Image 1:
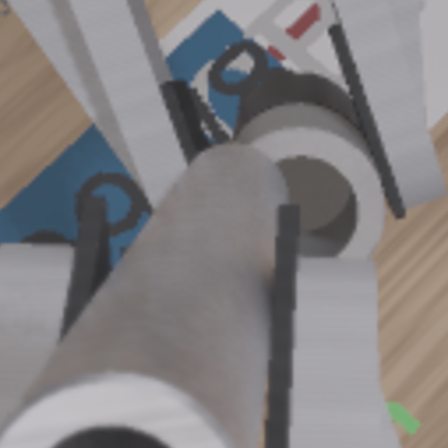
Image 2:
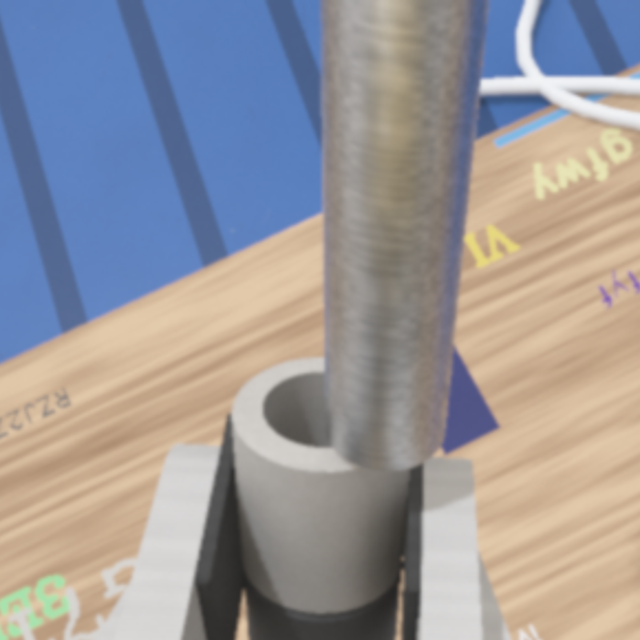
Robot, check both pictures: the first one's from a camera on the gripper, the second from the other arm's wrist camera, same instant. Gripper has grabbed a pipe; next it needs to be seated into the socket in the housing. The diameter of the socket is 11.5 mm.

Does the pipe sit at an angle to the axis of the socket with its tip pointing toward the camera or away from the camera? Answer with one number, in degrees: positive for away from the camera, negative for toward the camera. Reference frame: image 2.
4
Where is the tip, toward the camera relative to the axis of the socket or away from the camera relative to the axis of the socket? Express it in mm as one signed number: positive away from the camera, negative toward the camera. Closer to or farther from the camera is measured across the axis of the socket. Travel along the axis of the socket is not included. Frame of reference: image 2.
-4.1
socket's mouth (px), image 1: [301, 212]
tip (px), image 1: [233, 197]
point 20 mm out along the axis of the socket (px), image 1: [302, 255]
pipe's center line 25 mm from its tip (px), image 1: [219, 233]
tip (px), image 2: [385, 428]
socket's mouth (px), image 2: [324, 408]
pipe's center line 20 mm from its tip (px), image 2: [394, 236]
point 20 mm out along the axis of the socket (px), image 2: [325, 212]
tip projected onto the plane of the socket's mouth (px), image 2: [384, 438]
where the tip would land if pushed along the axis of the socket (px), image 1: [233, 195]
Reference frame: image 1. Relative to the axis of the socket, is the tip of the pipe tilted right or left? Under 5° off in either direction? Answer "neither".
neither
